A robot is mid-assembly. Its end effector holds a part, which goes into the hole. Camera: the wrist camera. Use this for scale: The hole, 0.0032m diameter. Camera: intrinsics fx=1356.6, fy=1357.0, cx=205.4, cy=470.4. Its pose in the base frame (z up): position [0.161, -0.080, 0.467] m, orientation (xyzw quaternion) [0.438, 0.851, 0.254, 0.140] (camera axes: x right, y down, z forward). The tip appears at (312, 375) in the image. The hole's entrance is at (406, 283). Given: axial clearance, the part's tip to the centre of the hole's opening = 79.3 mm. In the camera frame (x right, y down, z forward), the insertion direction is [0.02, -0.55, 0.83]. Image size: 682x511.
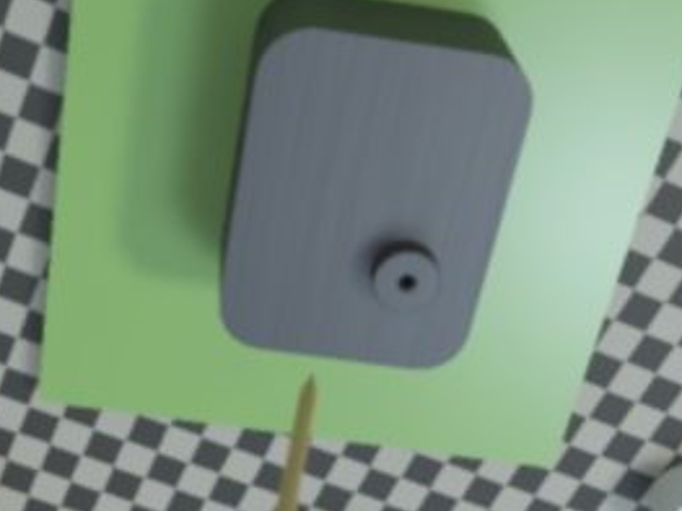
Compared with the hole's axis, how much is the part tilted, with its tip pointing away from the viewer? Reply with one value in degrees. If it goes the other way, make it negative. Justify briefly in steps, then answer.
Tip at (312, 375)
20 mm back along its center line: (294, 466)
If it were straight, that would be at (319, 450)
The difference has a component of 13.2 px away from the viewer
At about 6.37 px/mm, that's 13.2 / 6.37 = 2.1 mm
Its tail end leans asin(2.1 / 20) = 6° that way, so its tip points toward the viewer
Answer: -6
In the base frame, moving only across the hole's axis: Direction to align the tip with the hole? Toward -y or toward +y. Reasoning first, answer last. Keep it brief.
Move to the right ≈ 18.1 mm, along [-0.74, 0.67, 0.00]
Move away from the viewer ≈ 28.4 mm, along [0.67, 0.74, 0.00]
y: 18.1 × 0.67 + 28.4 × 0.74 = 33.1 mm
Answer: +y
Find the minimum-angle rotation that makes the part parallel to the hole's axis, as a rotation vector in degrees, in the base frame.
[-3, -12, 0]
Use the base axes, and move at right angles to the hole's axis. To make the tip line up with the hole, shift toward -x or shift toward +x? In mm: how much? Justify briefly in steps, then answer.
Move to the right ≈ 18.1 mm, along [-0.74, 0.67, 0.00]
Move away from the viewer ≈ 28.4 mm, along [0.67, 0.74, 0.00]
x: 18.1 × -0.74 + 28.4 × 0.67 = 5.6 mm
Answer: +x, 5.6 mm
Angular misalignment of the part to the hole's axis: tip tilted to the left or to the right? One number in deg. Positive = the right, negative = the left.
+11
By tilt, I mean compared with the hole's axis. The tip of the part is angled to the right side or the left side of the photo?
It is angled to the right side.
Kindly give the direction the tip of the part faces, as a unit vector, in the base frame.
[-0.21, 0.05, -0.98]
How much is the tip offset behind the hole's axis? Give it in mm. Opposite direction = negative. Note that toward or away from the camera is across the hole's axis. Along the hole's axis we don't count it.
-28.4
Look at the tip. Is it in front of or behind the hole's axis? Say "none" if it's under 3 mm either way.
In front
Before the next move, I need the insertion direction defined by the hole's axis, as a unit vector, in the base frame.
[0.00, 0.00, -1.00]
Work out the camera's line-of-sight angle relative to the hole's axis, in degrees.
27°
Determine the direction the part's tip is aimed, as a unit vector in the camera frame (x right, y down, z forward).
[0.18, -0.66, 0.73]
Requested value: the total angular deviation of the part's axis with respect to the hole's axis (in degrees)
12°
